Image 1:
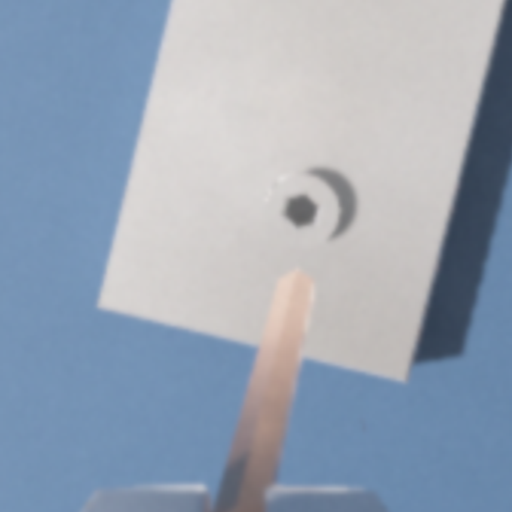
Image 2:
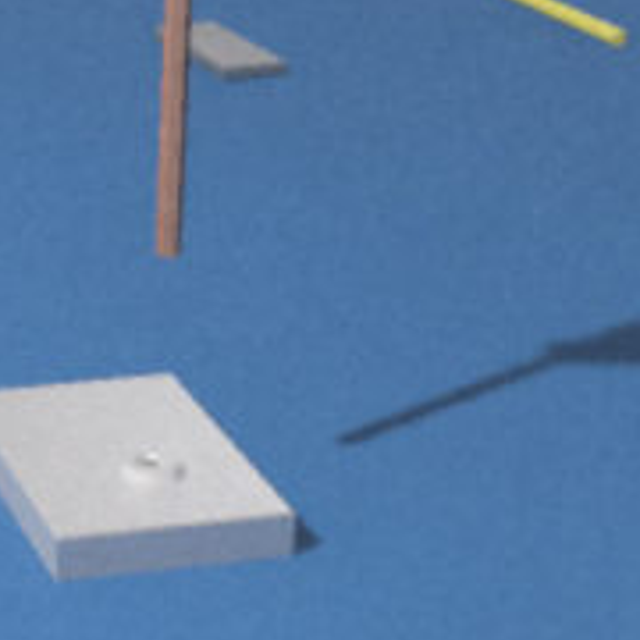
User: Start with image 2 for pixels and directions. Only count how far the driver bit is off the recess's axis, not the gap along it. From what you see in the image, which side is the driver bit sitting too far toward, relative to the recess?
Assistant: The right
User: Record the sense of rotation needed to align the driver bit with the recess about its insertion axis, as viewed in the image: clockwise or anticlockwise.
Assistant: clockwise
